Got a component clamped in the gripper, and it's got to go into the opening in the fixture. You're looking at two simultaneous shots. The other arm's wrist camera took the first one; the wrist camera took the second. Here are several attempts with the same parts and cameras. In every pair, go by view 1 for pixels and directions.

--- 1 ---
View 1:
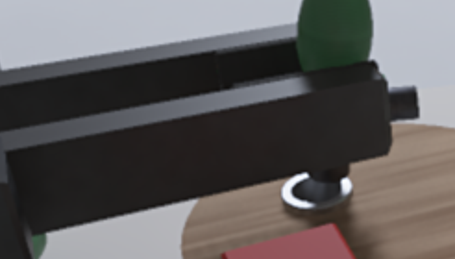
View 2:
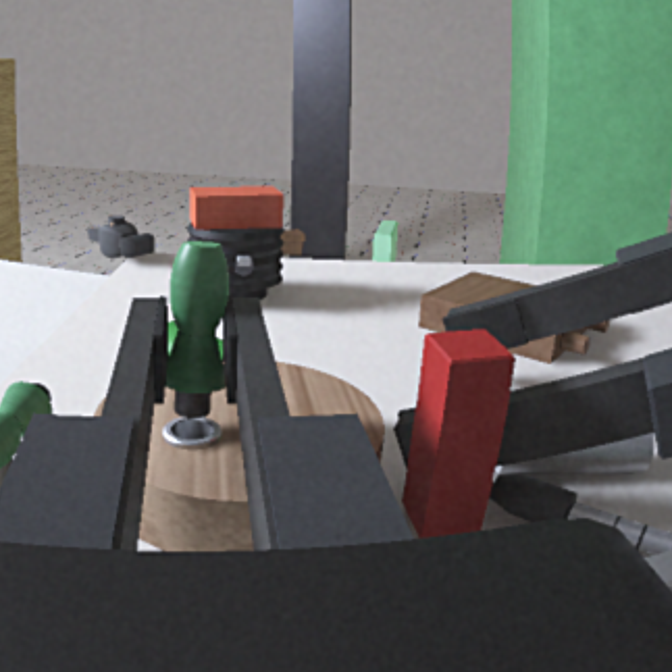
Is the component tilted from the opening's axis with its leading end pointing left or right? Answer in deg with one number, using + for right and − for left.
-8
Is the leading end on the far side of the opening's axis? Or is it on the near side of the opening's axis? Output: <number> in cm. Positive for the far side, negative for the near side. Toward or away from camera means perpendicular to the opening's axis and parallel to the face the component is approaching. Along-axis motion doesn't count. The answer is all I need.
0.06

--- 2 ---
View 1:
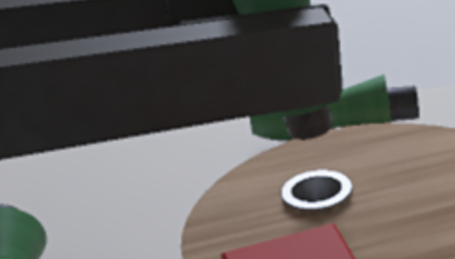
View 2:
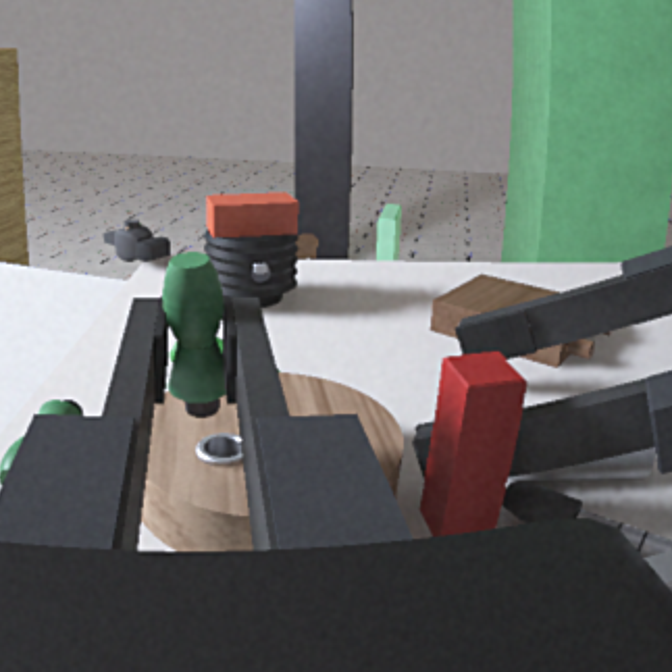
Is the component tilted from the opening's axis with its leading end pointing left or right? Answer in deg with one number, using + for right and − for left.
8
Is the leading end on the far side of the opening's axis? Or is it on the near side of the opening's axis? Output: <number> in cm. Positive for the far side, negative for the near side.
0.57

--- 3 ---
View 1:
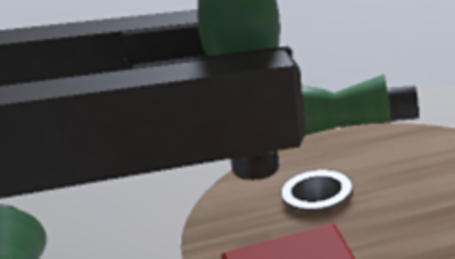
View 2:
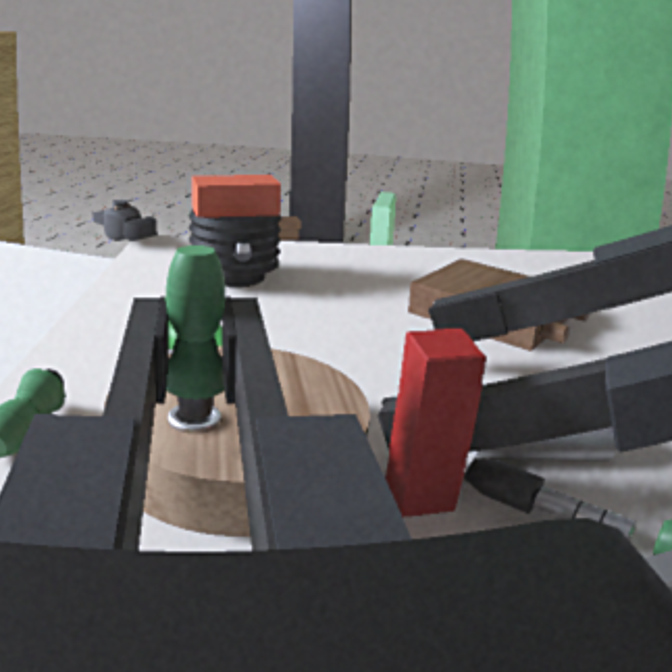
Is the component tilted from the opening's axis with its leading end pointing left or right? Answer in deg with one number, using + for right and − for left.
-3
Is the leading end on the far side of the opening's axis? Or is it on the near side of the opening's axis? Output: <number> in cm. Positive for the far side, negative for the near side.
-0.20

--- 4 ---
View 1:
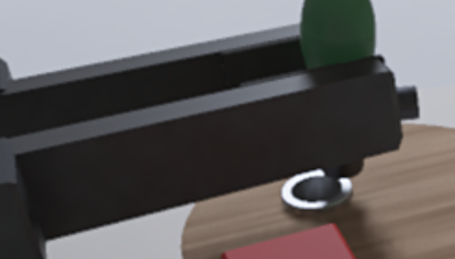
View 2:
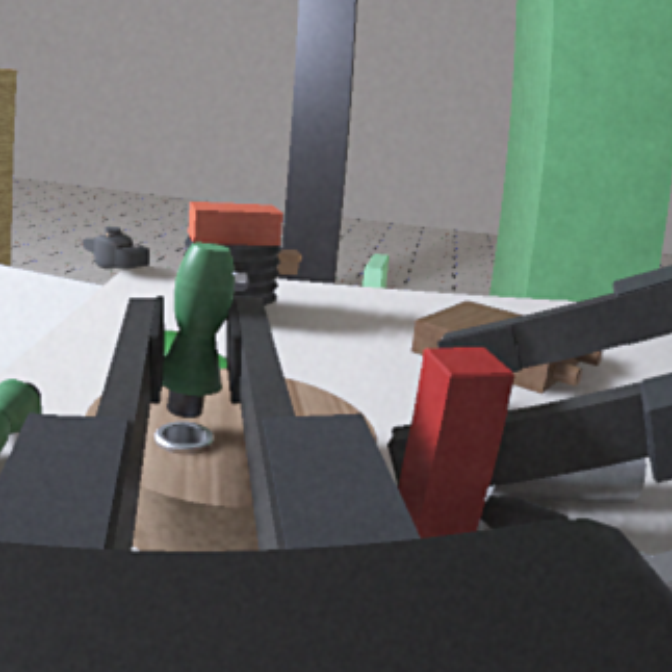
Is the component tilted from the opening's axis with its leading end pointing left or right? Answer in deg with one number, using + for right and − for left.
-4
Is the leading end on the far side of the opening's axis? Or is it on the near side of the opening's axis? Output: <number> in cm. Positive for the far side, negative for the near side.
0.16

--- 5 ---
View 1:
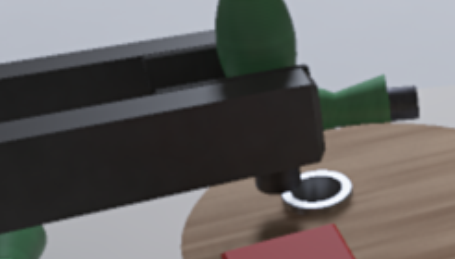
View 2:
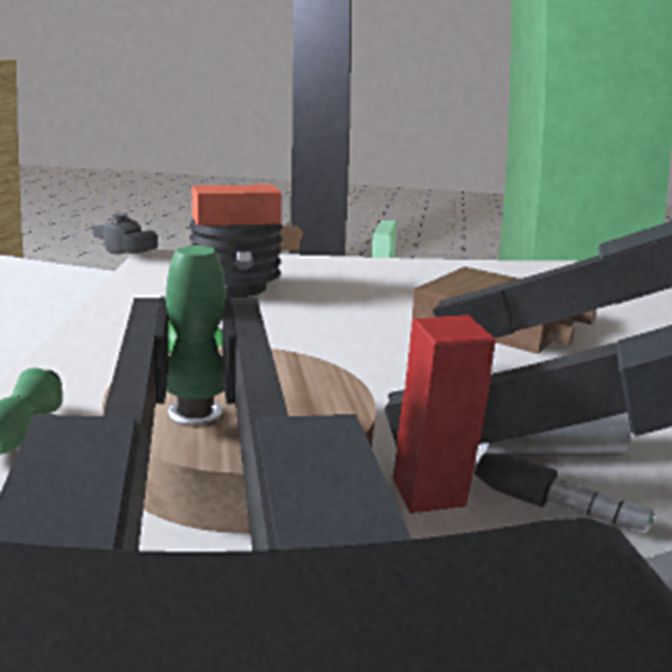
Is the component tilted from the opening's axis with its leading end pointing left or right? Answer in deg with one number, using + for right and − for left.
0
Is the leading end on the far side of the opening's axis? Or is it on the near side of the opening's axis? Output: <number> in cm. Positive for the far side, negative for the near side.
-0.12

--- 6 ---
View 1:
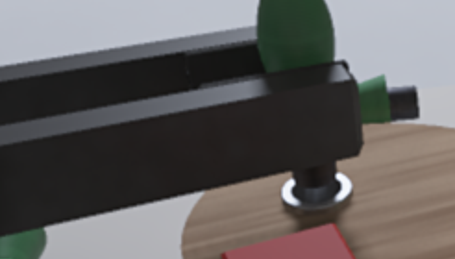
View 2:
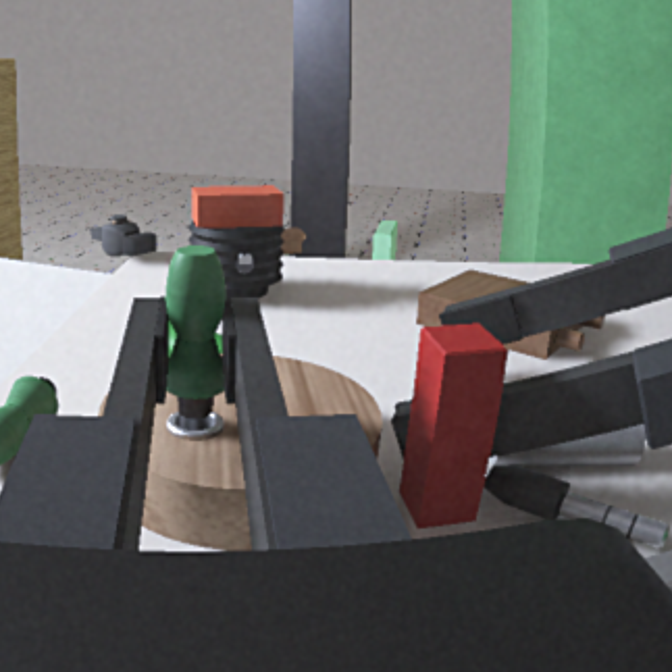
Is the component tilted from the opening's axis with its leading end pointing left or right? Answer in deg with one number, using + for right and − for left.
0
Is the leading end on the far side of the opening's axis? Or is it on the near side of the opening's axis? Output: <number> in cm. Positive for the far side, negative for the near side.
0.00
